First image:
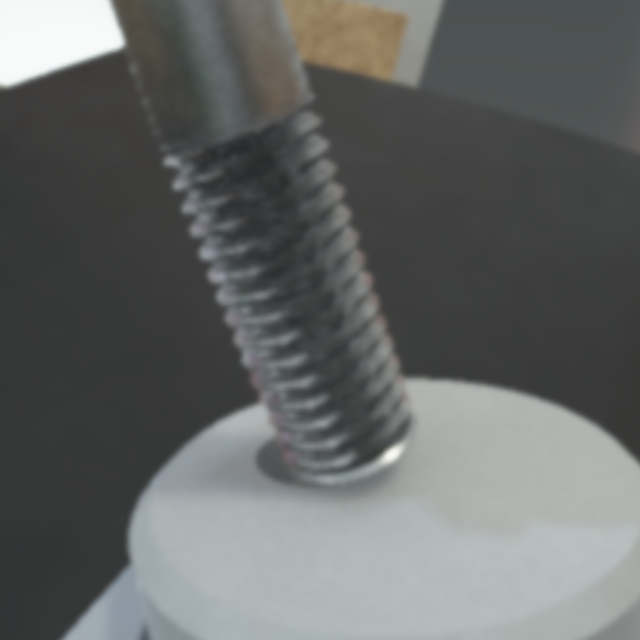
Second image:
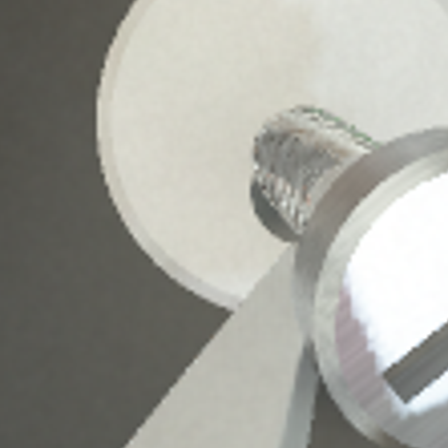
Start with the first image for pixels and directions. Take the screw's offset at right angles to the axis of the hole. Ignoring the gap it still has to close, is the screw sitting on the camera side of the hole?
Yes

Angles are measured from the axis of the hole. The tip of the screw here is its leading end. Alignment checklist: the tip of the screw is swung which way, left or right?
right

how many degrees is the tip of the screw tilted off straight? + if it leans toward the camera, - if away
-3°

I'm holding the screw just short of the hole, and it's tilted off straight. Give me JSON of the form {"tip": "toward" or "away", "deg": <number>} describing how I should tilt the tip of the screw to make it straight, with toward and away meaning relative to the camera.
{"tip": "toward", "deg": 3}

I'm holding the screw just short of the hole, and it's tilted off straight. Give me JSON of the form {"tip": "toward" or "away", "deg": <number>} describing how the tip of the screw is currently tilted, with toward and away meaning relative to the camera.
{"tip": "away", "deg": 3}

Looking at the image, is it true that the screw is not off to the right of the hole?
No
